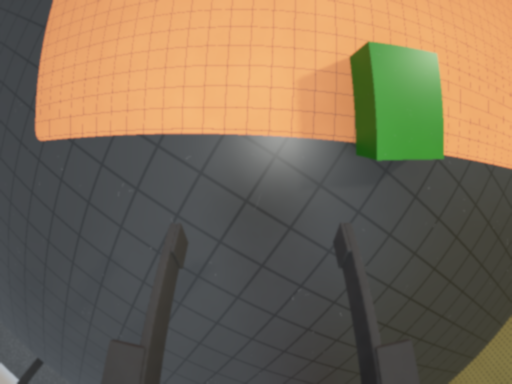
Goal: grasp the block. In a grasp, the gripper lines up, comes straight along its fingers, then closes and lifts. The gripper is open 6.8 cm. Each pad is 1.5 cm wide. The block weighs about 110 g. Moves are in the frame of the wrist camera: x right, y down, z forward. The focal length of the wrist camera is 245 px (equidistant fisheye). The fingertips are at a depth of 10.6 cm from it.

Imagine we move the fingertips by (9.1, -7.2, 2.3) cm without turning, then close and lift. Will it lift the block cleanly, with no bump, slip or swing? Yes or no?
Yes

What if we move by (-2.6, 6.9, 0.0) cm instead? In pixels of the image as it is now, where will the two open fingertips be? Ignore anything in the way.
(151, 351) and (276, 361)

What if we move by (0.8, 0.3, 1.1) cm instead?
(207, 235) and (344, 234)

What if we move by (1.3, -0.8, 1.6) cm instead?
(219, 213) and (350, 211)

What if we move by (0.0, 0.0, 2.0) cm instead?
(195, 227) and (324, 227)
